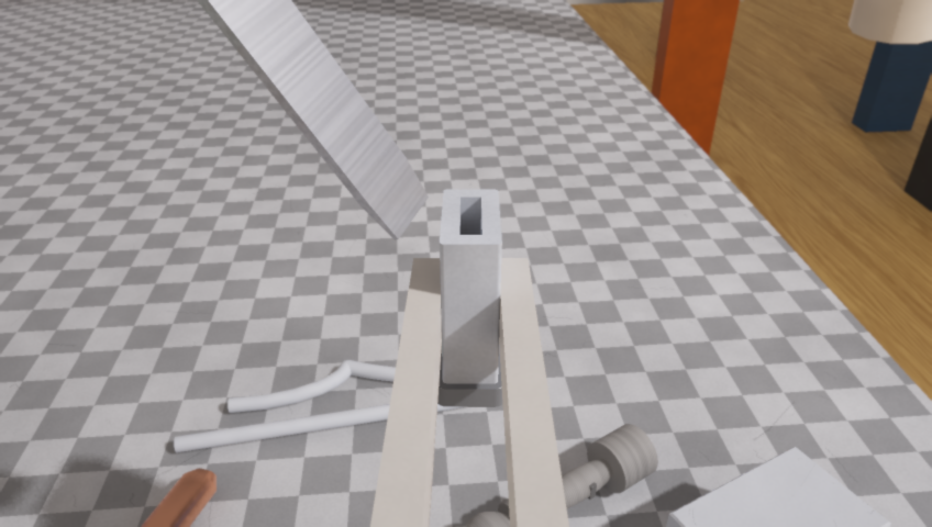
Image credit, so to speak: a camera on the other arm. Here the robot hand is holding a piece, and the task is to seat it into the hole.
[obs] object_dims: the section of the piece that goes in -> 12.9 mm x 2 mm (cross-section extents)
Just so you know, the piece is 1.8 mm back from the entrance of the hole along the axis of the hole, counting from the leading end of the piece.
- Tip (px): [412, 218]
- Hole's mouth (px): [470, 214]
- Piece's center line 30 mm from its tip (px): [300, 71]
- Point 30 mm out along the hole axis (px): [471, 44]
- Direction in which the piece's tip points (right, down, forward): [0.54, 0.72, 0.44]
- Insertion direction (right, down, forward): [0.00, 0.86, 0.52]
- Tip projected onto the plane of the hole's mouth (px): [412, 227]
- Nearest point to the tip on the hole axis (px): [470, 205]

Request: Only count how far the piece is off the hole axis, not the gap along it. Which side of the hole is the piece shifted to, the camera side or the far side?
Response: The camera side, 4.4 mm.

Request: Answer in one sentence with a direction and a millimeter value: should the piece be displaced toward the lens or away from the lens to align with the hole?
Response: It should be displaced 4.4 mm away from the lens.

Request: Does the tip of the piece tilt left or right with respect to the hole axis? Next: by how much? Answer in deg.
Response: Right, 32°

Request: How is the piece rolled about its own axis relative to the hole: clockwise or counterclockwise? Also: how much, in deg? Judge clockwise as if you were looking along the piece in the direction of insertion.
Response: Clockwise, 29°

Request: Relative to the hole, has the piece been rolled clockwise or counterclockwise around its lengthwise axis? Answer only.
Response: Clockwise
